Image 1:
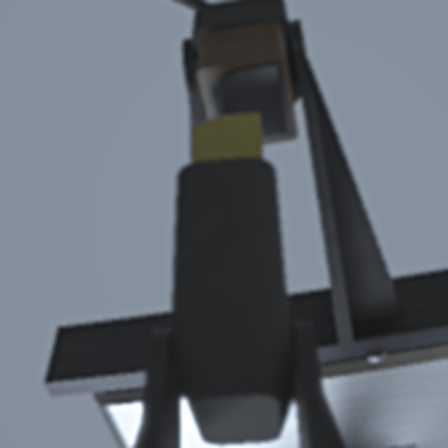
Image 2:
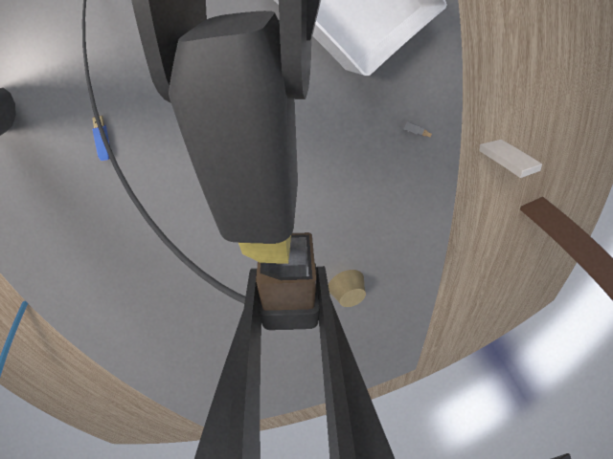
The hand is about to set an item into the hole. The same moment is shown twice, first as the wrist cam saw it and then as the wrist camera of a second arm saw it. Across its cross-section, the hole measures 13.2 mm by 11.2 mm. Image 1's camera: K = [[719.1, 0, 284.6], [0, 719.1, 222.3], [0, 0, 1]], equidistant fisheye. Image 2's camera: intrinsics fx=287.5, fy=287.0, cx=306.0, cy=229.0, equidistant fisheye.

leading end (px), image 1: x=229, y=144
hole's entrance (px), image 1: x=249, y=105
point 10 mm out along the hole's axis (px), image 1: x=251, y=138
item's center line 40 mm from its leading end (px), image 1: x=235, y=366
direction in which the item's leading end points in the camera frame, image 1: [-0.07, -0.76, 0.65]
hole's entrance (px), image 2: x=285, y=256
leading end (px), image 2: x=267, y=239
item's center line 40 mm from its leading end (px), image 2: x=237, y=74
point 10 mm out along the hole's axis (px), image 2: x=283, y=229
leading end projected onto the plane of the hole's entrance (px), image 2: x=271, y=261
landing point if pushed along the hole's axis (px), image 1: x=228, y=117

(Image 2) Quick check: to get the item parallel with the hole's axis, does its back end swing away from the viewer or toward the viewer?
away

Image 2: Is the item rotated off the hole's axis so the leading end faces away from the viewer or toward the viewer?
away

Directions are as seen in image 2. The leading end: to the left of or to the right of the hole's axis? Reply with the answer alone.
left

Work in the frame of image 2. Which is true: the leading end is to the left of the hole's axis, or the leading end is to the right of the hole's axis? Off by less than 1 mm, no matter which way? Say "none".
left

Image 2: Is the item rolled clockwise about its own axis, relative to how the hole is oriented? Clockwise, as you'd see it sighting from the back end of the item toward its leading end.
yes

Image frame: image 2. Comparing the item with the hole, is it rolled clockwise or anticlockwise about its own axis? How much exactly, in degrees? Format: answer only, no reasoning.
clockwise, 6°

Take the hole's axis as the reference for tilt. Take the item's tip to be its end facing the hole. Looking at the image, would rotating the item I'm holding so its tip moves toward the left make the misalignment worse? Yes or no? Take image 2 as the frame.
No

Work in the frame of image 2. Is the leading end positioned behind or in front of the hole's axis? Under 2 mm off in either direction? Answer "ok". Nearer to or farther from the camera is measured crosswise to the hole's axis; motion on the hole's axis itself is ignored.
ok

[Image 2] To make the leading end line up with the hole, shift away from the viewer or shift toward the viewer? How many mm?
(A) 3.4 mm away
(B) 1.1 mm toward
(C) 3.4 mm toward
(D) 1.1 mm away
D

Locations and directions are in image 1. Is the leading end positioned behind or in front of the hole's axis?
behind

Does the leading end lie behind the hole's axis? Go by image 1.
yes
